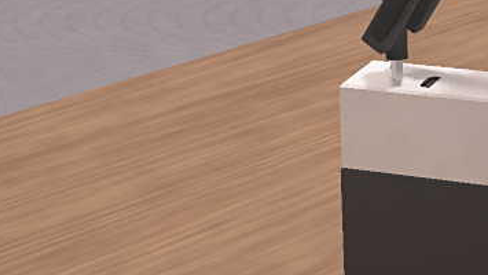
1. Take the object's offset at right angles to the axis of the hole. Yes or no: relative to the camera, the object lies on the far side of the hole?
Yes
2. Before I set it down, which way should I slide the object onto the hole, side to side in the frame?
Right
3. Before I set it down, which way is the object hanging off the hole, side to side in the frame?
Left
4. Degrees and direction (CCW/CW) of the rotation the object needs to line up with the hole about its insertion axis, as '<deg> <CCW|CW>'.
25 CW
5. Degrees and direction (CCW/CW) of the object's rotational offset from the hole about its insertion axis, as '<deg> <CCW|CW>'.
25 CCW
